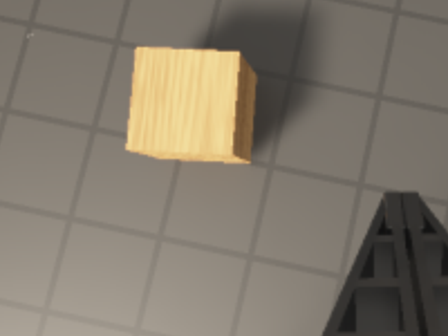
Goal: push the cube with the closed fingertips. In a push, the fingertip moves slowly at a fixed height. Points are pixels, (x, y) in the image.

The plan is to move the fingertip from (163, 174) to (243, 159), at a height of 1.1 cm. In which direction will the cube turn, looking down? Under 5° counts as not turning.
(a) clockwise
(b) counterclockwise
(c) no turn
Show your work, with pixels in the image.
In the image, it goes mostly right.
The center of mass is at (197, 109). Projected to the push's height, it's at (203, 113).
The push's line passes below the center of mass.
Pushing right, below the center of mass, turns it counterclockwise.
Answer: b
